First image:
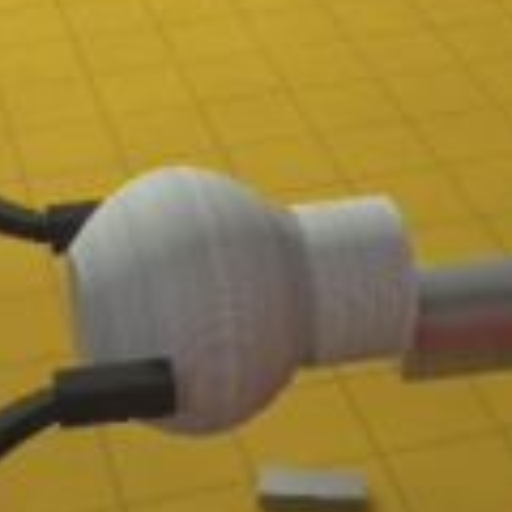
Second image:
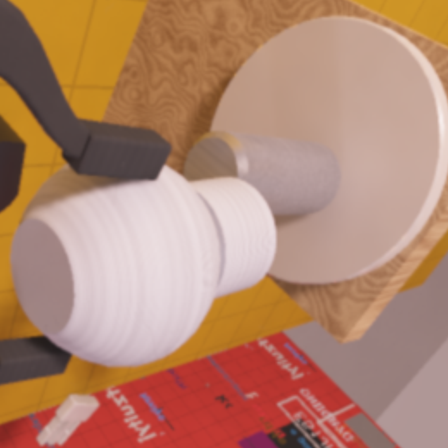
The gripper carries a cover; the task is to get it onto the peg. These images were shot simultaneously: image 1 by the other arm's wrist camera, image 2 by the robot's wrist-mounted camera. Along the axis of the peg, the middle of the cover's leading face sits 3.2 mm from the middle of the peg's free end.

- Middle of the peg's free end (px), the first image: [392, 326]
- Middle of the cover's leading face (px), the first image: [389, 276]
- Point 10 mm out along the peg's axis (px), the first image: [346, 331]
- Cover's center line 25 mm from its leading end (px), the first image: [266, 293]
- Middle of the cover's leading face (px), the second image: [229, 234]
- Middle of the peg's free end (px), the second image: [209, 173]
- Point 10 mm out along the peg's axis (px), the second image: [185, 172]
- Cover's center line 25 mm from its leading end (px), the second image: [163, 249]
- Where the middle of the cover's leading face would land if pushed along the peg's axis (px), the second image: [236, 233]
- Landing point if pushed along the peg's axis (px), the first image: [405, 274]
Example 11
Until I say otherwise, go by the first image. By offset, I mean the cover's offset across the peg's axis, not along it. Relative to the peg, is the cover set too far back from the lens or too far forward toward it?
Too far forward toward the lens, 17.2 mm.
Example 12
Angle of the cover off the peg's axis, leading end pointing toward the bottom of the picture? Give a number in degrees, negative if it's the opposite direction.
-1
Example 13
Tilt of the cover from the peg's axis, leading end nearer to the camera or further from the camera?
Further
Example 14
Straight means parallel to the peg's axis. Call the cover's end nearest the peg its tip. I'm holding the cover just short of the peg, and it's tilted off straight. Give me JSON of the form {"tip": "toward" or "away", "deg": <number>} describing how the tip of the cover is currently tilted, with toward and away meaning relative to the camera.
{"tip": "away", "deg": 7}
